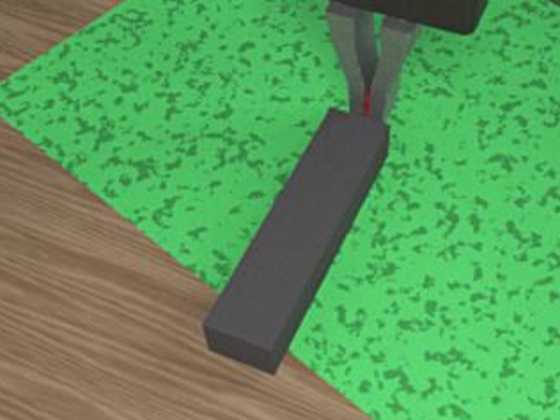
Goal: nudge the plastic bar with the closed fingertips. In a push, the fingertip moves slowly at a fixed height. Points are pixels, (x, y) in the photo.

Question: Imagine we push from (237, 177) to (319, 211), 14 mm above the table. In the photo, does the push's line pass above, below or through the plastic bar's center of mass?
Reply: Above it

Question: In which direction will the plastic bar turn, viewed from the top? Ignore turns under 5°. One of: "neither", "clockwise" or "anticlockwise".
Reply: clockwise
